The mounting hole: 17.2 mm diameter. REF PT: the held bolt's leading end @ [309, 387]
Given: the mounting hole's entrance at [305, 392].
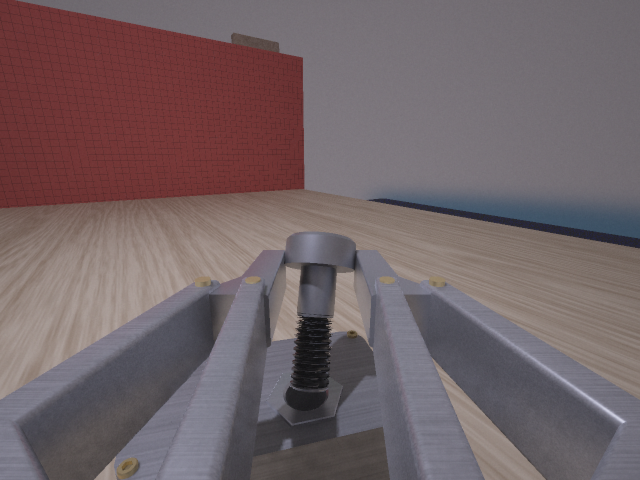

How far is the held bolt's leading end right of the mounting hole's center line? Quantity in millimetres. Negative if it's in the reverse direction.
1.4
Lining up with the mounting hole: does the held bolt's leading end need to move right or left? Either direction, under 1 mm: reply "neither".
Left
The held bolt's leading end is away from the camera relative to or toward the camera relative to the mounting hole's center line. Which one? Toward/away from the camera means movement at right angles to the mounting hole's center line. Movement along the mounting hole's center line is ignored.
Toward
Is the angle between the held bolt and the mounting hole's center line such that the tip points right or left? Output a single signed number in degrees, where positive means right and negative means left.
-6
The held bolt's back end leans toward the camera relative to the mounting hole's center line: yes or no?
No
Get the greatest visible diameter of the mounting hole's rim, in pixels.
41 px
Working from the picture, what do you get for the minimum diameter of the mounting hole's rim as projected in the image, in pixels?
31 px
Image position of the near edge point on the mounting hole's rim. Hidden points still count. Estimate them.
[306, 408]
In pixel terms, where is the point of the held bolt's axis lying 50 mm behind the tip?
[319, 261]
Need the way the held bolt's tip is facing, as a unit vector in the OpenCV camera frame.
[-0.08, 0.97, -0.21]
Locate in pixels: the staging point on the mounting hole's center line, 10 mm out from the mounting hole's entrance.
[305, 372]
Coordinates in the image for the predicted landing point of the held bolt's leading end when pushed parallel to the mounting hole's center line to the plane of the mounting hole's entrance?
[309, 401]
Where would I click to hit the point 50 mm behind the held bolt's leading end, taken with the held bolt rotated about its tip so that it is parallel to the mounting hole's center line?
[307, 268]
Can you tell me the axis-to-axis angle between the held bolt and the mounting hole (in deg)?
28 degrees
